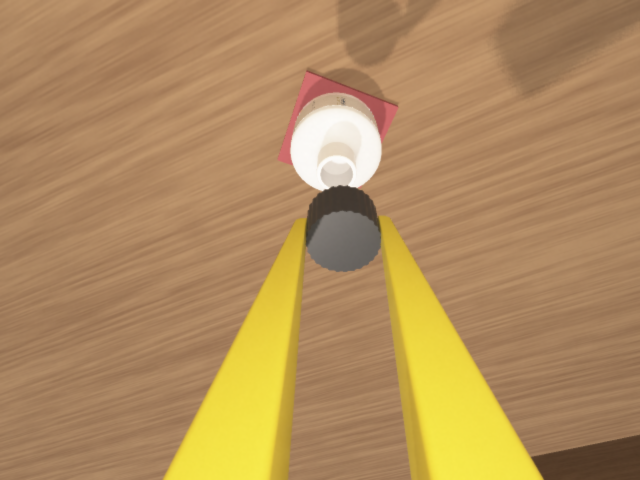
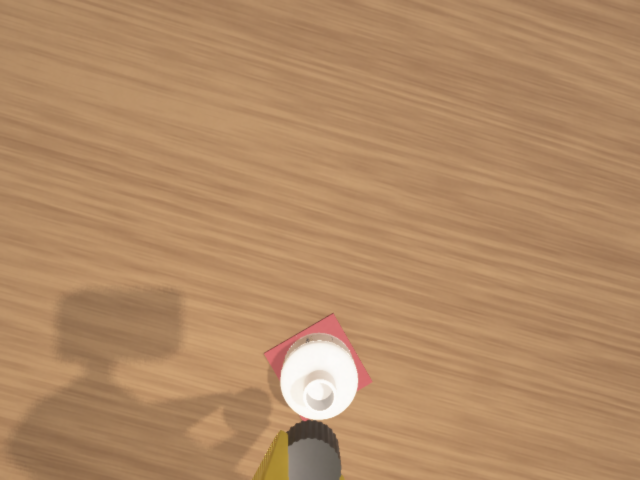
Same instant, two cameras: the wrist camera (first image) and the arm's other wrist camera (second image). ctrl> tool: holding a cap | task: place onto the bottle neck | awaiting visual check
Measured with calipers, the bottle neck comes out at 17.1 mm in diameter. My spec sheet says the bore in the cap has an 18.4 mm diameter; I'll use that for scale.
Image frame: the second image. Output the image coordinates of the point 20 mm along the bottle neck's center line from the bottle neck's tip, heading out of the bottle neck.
[321, 414]
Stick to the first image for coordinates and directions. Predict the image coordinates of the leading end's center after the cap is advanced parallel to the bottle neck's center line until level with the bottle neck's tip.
[339, 161]
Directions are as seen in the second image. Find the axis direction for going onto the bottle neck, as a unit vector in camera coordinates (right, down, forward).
[-0.04, 0.00, 1.00]
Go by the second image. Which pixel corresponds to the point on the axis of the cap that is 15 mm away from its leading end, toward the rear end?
[309, 469]
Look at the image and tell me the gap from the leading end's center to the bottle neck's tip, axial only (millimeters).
42.6 mm
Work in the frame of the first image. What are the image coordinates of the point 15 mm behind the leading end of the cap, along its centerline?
[343, 242]
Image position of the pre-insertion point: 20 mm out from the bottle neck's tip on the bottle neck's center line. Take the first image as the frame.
[337, 198]
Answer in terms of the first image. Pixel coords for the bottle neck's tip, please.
[336, 174]
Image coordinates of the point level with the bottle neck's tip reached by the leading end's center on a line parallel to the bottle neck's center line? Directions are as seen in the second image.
[310, 405]
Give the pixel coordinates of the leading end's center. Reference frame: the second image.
[310, 448]
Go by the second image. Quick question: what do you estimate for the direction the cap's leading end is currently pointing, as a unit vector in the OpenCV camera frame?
[-0.04, 0.01, 1.00]
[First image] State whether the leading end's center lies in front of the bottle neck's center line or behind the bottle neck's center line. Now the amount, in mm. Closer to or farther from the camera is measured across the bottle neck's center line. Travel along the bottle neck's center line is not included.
In front, 6.1 mm
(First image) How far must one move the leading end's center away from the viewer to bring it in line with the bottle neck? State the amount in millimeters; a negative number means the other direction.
6.1
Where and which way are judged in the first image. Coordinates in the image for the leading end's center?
[341, 215]
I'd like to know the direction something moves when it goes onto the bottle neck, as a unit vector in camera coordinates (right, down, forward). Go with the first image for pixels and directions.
[0.00, -0.57, 0.82]
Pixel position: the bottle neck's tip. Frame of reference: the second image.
[320, 396]
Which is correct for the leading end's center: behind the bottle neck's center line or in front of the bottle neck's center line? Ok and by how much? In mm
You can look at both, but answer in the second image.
Behind, 3.8 mm
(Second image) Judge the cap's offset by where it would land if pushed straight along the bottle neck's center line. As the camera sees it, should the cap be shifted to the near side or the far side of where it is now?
the near side
